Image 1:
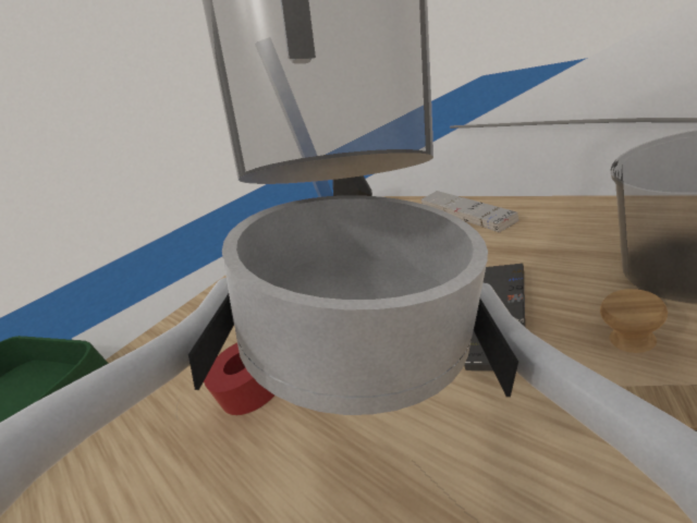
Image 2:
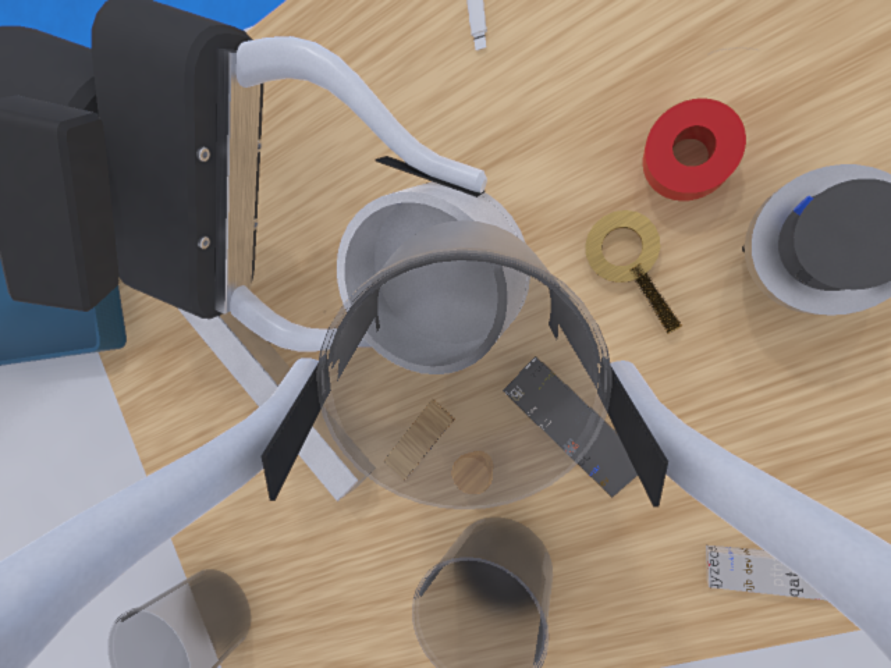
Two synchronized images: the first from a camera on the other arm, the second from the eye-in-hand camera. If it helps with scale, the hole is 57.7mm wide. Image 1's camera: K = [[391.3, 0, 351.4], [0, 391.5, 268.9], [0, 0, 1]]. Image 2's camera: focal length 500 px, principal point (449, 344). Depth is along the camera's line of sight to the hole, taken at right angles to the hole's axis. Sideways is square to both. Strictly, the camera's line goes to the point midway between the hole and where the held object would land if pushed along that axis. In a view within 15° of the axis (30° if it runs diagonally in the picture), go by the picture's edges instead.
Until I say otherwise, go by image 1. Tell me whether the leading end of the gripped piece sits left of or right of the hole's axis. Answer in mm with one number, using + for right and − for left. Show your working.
Leading end at (336, 170), hole at (354, 236)
Gap along the axis ≈ 10.9 mm
Pushed straight in, it lands at (336, 207)
Its miss has a component of 18.0 px left
Scale that way ≈ 3.64 px/mm
Offset = 18.0 / 3.64 = 4.9 mm
So: -4.9
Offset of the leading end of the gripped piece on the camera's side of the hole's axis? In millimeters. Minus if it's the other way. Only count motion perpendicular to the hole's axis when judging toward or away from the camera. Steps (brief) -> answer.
Image 1: leading end at (336, 170), hole at (354, 236)
Image 2: leading end at (463, 310), hole at (416, 289)
Let g be the gap along the axis, d the offset away from image 1's camera, and s the offset to the right in image 1
s ≈ -5.0 mm
In image 1 it looks 18.5 mm out along the axis: 0.91 g + 0.41 d + 0.01 s = 18.5
In image 2 it looks 13.3 mm across the axis (down is positive): 0.78 d + 0.63 s = 13.3
Solving: g = 10.9 mm, d = 21.1 mm
So: -21.1
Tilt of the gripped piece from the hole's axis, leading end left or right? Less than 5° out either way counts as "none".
Right
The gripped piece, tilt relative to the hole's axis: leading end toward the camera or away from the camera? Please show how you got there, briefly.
If it were straight, the gripped piece would be seen about 75° from end-on
It's seen about 96° from end-on
Its rear end leans 96 - 75 = 21° away from the camera, so its leading end points toward the camera
So: Toward
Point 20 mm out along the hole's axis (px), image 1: (356, 155)
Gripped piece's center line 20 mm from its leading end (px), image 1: (327, 97)
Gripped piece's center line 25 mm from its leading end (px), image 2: (463, 343)
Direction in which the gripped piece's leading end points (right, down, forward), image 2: [0.03, -0.40, 0.91]
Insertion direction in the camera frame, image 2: [0.40, -0.40, 0.83]
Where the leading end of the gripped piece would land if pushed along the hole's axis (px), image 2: (476, 299)
